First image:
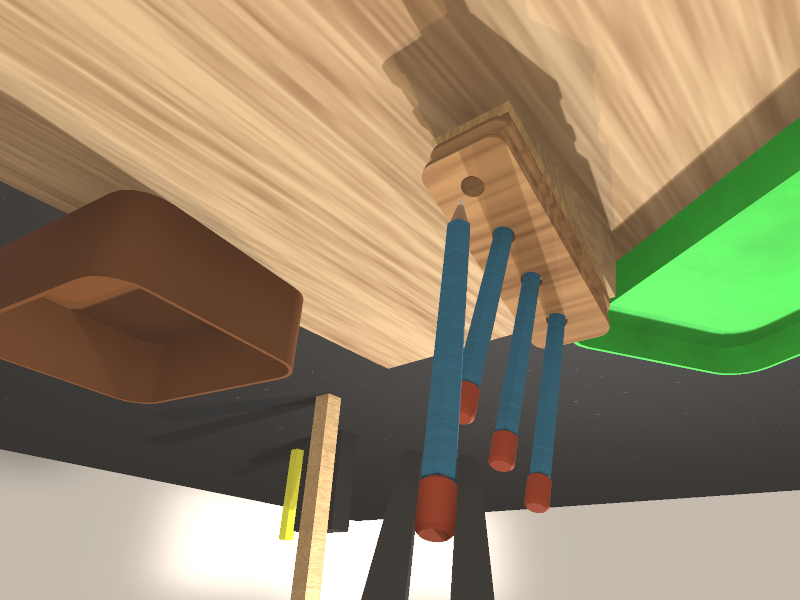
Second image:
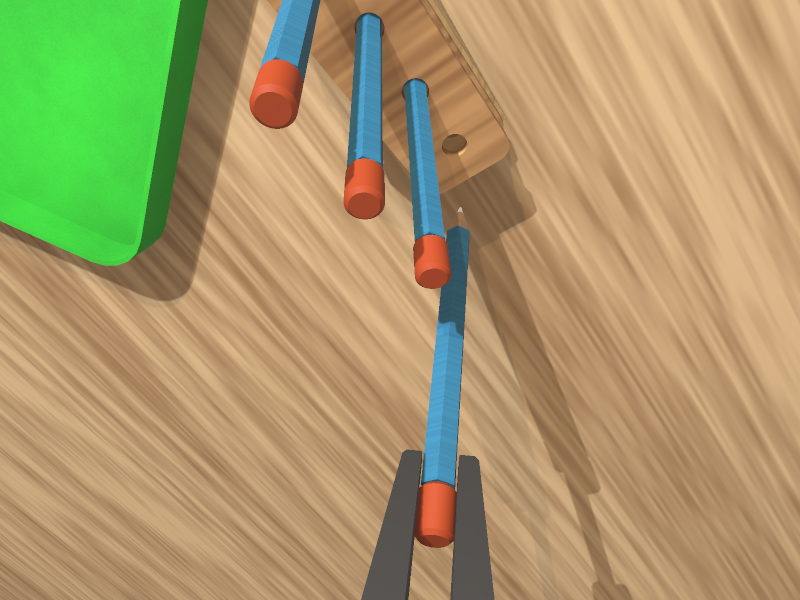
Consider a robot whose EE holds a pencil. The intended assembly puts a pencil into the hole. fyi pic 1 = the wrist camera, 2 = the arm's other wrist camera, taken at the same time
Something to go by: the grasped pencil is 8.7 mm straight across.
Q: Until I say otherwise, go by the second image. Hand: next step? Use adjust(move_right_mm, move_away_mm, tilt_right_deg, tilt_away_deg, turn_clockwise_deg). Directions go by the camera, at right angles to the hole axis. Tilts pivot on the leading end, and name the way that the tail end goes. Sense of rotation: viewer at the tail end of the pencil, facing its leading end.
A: adjust(1.7, -9.8, 8, 3, 0)
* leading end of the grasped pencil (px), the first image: (461, 201)
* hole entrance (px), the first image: (472, 186)
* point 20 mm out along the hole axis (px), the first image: (463, 214)
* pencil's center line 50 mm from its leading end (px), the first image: (453, 299)
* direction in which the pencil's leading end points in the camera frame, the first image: [0.12, -0.71, 0.70]
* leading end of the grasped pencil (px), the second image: (460, 208)
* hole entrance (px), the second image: (454, 145)
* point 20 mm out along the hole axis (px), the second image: (459, 175)
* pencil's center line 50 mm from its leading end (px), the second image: (452, 306)
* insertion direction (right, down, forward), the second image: [-0.03, -0.73, 0.69]
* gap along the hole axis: 26.0 mm
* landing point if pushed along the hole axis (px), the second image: (453, 167)
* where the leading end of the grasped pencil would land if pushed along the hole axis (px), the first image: (473, 164)
